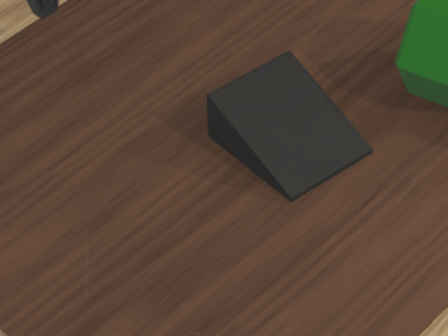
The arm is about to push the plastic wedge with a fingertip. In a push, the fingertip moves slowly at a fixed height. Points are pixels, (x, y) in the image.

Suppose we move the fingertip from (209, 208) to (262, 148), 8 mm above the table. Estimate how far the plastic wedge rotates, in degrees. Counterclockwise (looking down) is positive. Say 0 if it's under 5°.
0
